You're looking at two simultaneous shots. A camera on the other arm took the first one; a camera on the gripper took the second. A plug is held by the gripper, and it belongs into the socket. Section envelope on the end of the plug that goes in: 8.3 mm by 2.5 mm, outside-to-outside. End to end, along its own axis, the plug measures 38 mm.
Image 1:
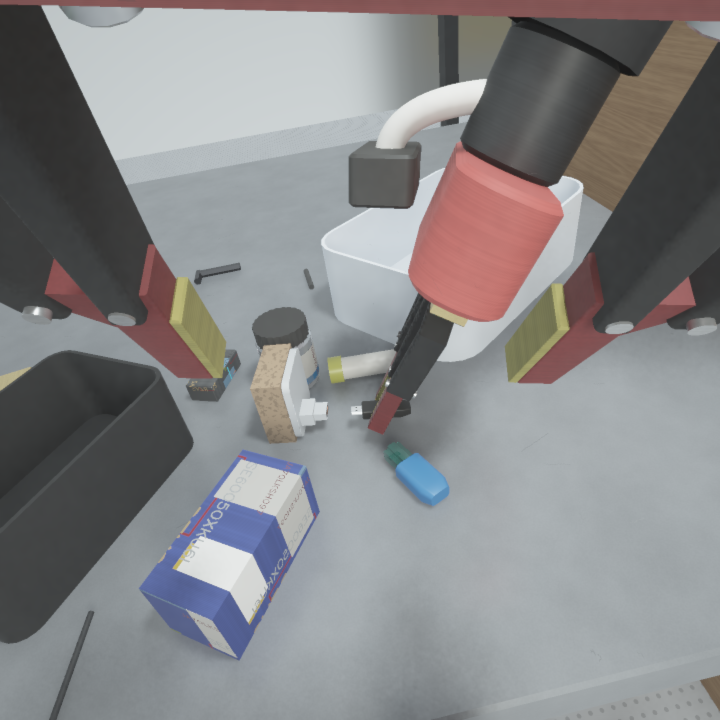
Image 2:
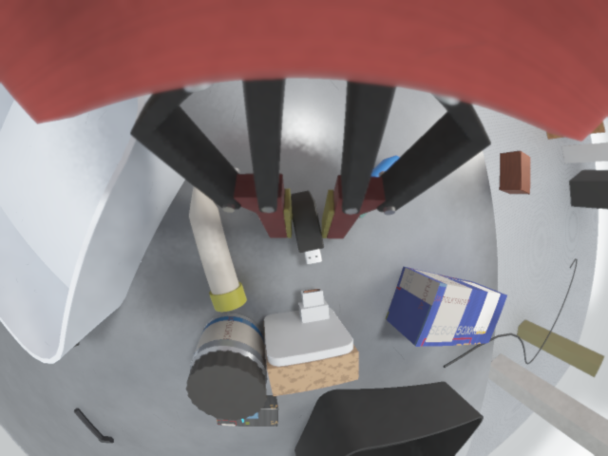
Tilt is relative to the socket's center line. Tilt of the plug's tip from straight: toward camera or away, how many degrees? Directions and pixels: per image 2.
Toward, 4.3°

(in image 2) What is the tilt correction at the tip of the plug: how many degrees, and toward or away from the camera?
4.3° away from the camera

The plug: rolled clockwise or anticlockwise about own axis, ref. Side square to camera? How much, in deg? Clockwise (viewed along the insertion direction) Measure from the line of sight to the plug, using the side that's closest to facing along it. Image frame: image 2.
Hard to tell from this view: somewhere between 5.0° clockwise and 25.0° anticlockwise. A closer look or another angle would help.

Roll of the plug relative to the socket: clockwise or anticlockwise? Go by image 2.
Clockwise

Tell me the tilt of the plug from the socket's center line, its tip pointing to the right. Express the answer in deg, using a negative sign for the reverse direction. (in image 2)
6.3

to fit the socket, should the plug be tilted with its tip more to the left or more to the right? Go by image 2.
left
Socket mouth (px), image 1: (327, 410)
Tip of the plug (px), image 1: (351, 410)
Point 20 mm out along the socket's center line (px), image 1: (357, 408)
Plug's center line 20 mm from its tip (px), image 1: (382, 409)
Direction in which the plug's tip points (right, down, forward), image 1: [-1.00, 0.06, -0.02]
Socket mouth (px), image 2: (311, 290)
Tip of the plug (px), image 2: (314, 262)
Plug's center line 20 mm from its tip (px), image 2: (306, 225)
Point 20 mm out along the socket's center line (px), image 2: (308, 255)
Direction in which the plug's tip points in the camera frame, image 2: [0.20, 0.98, 0.05]
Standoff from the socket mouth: 16 mm
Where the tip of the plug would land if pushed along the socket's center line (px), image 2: (316, 290)
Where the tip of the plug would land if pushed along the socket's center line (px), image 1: (326, 412)
